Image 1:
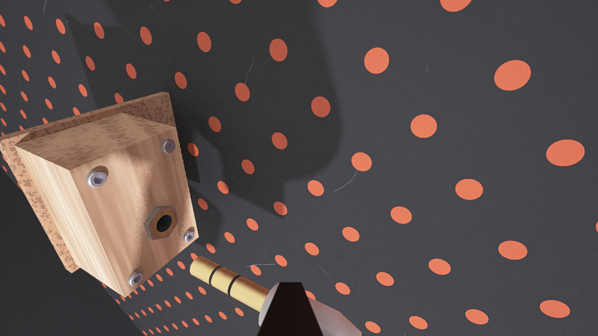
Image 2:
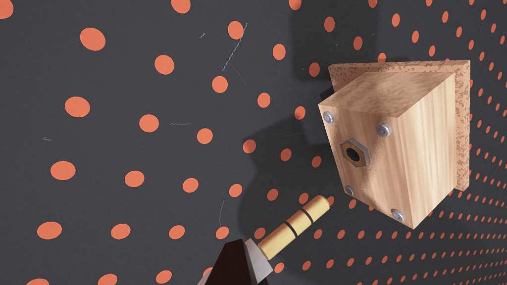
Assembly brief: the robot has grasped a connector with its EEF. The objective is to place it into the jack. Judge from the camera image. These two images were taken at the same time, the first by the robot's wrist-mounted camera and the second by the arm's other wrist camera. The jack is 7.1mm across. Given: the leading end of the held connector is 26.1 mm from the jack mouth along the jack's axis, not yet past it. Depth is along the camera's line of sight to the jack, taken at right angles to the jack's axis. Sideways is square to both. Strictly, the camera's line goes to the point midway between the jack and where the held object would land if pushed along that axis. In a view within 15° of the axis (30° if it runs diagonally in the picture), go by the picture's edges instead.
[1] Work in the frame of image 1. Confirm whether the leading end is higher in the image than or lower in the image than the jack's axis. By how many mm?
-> 7.7 mm lower

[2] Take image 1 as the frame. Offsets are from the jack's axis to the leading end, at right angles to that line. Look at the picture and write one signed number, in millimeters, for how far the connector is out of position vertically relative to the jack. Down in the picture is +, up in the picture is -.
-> +7.7 mm
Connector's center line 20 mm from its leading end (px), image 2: (283, 235)
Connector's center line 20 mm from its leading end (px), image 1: (243, 289)
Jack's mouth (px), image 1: (164, 223)
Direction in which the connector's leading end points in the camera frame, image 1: [-0.88, -0.25, 0.41]
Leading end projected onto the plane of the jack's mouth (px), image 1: (143, 237)
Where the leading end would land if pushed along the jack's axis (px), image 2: (371, 161)
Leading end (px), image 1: (195, 264)

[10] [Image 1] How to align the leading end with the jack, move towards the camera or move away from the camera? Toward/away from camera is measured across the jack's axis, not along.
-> Away

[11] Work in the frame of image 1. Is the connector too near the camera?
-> Yes
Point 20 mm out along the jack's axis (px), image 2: (319, 181)
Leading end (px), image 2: (324, 200)
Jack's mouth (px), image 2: (352, 154)
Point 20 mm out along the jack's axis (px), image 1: (202, 241)

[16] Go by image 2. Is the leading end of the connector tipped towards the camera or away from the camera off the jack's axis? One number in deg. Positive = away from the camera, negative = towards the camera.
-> 0
